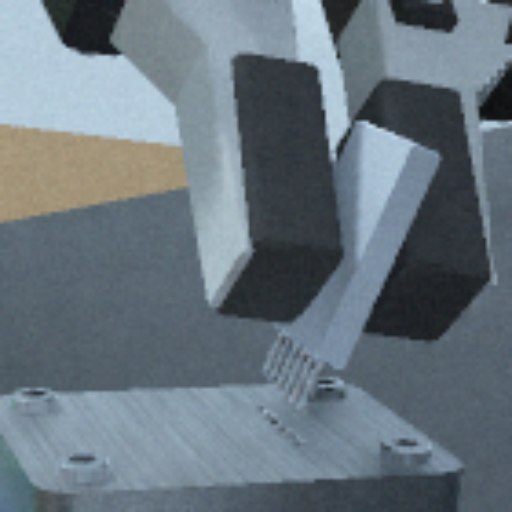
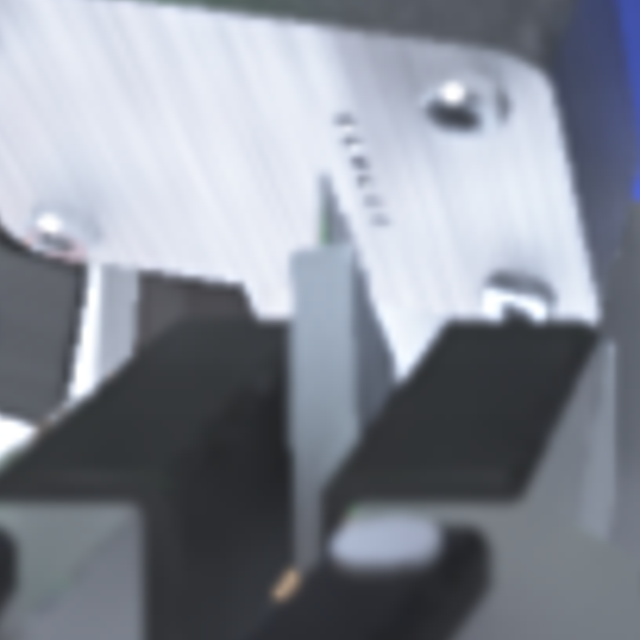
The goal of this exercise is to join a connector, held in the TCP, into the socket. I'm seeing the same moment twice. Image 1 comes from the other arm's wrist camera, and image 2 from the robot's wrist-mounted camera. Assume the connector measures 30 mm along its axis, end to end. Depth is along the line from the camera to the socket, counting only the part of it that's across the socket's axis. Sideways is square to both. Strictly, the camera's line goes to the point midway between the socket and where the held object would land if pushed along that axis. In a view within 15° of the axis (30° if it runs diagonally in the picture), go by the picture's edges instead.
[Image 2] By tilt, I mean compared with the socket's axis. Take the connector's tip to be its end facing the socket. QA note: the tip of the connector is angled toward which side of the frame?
Left

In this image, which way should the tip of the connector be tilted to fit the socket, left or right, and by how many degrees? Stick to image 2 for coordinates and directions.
Right, 20.8 degrees

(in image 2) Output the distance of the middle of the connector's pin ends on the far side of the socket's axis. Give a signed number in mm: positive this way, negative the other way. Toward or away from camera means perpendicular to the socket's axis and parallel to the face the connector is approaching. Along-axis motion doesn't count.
0.0
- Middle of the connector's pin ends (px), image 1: (282, 391)
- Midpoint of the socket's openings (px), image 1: (280, 425)
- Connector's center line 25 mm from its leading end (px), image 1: (378, 179)
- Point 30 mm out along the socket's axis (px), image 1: (295, 152)
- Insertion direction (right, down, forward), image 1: [-0.03, 0.94, 0.33]
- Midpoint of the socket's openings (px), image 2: (363, 173)
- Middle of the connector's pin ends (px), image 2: (342, 224)
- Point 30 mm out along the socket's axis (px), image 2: (181, 632)
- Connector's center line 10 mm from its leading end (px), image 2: (348, 366)
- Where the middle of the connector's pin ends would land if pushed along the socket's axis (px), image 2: (363, 173)
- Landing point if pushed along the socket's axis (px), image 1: (280, 425)

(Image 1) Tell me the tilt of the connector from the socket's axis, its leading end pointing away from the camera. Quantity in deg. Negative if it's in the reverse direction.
-6.0

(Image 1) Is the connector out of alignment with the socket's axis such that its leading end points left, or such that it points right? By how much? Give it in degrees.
Left, 21.1 degrees
